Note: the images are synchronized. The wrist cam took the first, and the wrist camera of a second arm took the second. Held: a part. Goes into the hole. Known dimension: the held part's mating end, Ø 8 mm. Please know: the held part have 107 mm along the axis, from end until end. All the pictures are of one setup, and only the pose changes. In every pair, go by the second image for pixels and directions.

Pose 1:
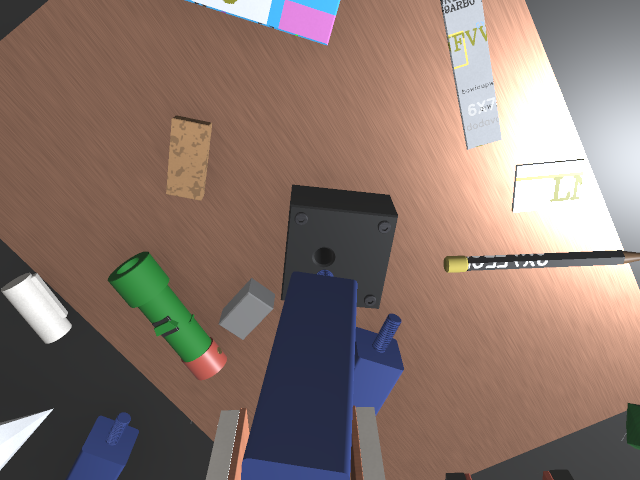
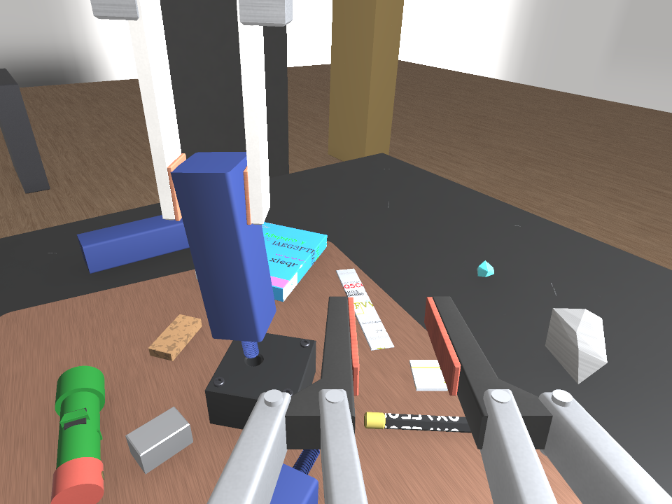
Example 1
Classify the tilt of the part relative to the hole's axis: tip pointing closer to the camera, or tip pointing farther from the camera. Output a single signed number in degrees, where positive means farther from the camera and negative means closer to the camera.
-1.4
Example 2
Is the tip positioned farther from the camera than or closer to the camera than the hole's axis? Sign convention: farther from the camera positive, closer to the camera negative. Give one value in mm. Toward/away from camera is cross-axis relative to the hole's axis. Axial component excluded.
-5
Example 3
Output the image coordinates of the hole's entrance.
(254, 359)
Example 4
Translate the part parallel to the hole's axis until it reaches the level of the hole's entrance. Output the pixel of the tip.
(252, 366)

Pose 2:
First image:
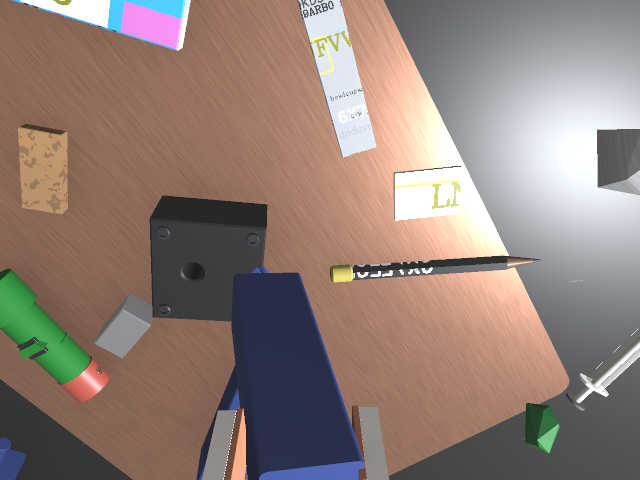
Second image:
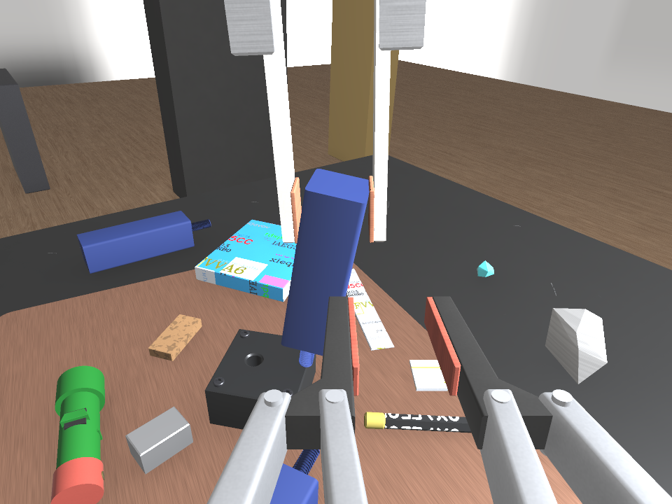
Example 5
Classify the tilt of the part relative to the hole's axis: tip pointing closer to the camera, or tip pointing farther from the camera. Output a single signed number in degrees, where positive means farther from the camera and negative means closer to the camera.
2.7
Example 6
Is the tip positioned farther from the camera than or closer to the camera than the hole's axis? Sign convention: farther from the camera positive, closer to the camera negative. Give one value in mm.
-6
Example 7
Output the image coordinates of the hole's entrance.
(254, 359)
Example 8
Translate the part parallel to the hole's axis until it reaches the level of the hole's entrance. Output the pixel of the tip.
(305, 364)

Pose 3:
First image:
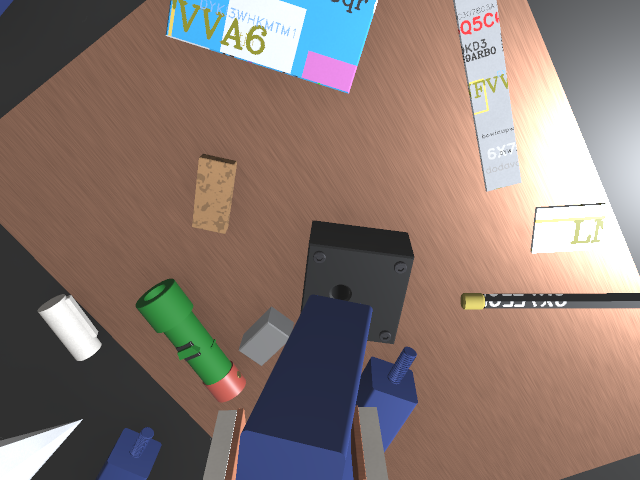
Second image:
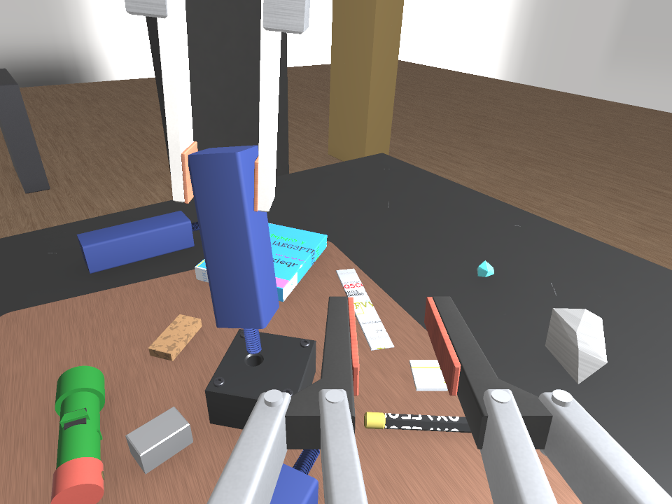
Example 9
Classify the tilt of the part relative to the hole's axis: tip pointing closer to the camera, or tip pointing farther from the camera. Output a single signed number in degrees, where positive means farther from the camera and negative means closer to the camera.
-12.3
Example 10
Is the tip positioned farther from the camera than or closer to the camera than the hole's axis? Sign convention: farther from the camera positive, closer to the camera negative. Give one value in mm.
-3
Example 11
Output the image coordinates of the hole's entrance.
(254, 359)
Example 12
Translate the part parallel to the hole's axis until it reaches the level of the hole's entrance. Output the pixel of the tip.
(255, 362)

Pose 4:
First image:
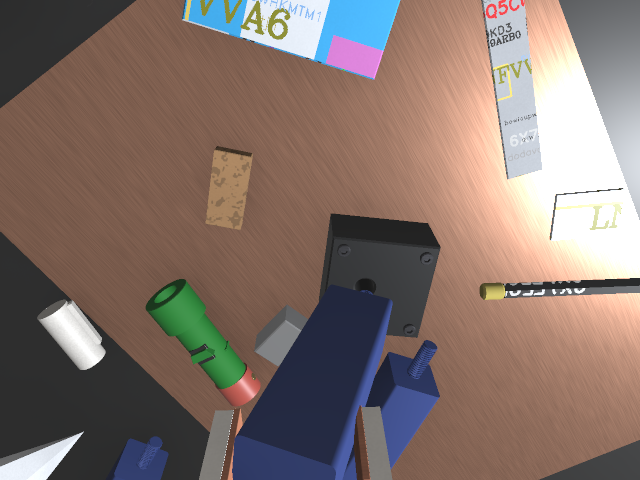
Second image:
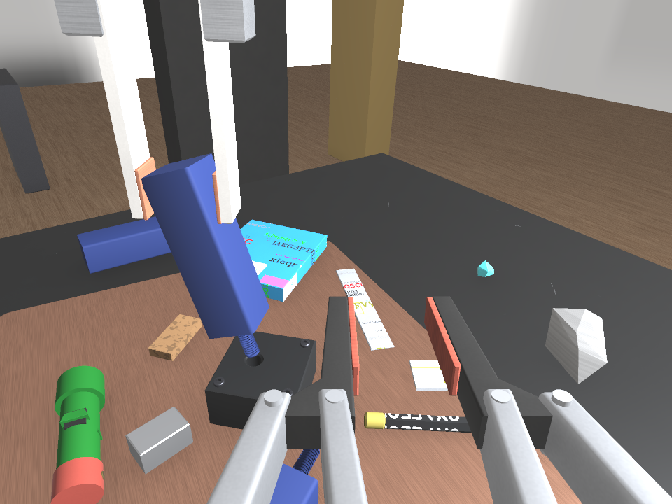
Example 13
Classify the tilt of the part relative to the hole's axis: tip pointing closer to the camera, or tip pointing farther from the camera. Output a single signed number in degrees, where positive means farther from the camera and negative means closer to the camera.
-10.6
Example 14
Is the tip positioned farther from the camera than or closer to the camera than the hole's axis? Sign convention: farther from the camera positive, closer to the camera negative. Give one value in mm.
-1
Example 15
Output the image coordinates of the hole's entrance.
(254, 359)
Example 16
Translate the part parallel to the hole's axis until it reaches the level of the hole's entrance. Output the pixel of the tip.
(253, 361)

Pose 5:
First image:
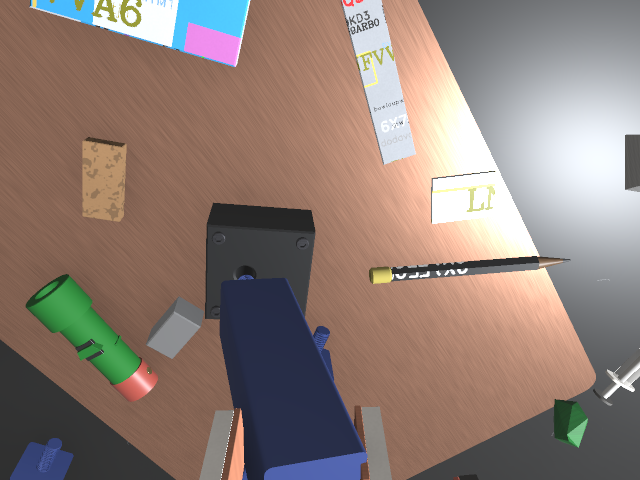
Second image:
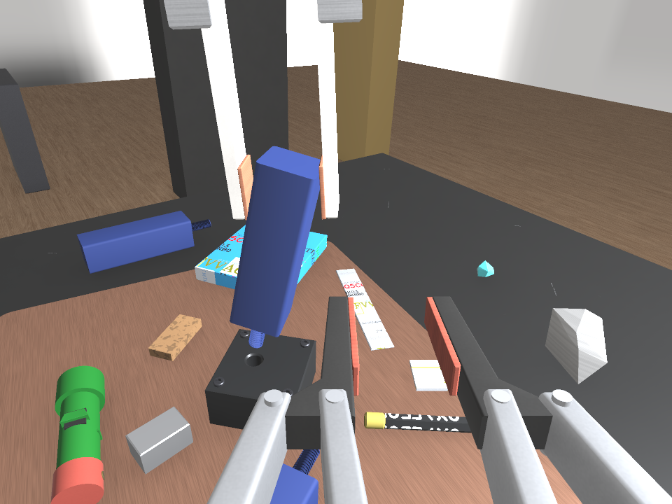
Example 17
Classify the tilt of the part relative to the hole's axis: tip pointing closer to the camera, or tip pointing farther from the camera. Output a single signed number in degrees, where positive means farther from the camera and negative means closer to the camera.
2.8
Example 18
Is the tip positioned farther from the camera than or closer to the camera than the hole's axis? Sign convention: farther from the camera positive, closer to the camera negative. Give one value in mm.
2
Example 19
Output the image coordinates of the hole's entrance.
(254, 359)
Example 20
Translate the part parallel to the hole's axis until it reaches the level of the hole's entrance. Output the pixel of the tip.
(256, 357)
